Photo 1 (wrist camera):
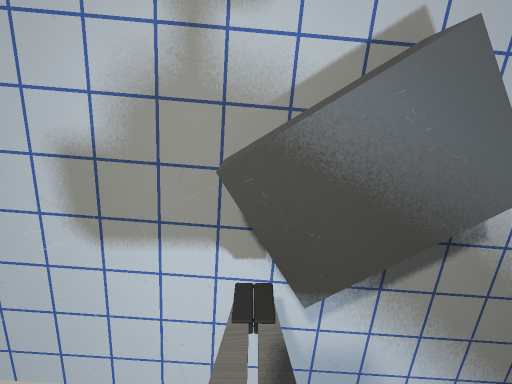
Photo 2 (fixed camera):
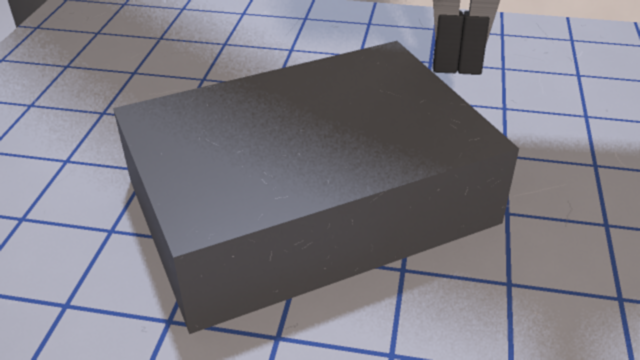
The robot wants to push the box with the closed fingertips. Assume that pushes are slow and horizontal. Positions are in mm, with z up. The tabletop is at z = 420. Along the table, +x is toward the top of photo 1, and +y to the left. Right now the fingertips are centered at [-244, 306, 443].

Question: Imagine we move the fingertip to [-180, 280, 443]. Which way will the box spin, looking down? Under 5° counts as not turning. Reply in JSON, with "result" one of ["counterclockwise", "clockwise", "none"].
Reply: {"result": "clockwise"}
